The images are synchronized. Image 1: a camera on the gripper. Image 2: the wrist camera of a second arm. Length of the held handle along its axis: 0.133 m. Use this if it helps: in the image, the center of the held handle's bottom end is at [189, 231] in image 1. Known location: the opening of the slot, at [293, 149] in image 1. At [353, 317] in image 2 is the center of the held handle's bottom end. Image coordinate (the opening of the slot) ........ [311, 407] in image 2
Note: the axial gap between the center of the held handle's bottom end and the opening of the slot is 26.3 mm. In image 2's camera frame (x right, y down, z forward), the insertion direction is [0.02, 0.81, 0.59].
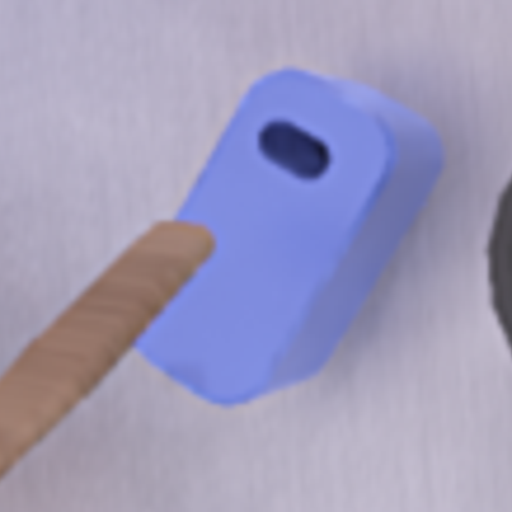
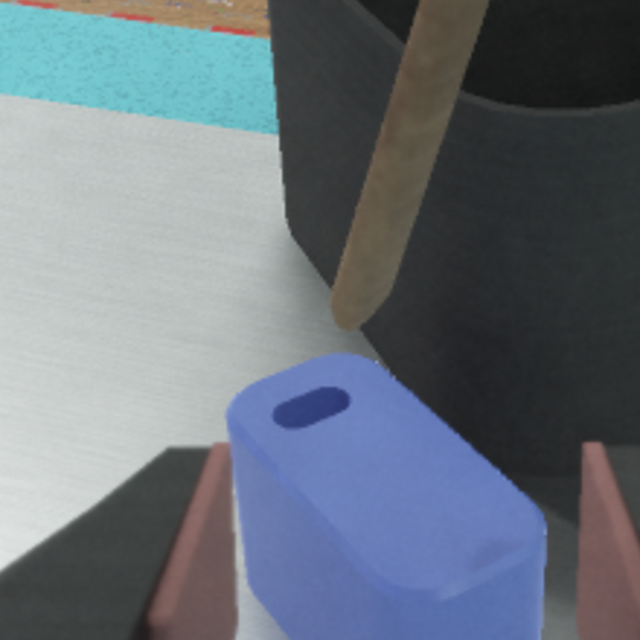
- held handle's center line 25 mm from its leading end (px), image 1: [135, 288]
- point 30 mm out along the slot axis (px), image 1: [233, 145]
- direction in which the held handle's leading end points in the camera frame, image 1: [0.45, -0.29, 0.85]
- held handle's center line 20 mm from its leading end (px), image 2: [389, 203]
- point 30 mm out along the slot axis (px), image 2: [298, 245]
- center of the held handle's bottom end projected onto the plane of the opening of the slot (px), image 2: [361, 461]
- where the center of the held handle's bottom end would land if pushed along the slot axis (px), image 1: [244, 228]

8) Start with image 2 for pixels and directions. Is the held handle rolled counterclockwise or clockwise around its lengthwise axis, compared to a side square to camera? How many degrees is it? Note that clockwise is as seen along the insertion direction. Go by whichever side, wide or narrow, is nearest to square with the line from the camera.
23° clockwise

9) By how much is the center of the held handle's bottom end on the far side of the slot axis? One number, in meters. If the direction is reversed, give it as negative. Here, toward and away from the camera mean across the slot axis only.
-0.0140

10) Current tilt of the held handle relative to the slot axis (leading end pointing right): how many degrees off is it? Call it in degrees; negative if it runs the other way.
-16

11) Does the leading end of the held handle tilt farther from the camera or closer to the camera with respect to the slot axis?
farther

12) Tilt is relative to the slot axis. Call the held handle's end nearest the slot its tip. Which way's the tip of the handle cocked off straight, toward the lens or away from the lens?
Away

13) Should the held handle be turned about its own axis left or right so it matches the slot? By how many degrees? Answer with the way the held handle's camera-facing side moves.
24° left

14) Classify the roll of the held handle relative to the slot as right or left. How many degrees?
24° right

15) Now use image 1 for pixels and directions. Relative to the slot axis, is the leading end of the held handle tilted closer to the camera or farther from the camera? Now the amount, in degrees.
2° farther

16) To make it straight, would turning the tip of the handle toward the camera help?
Yes
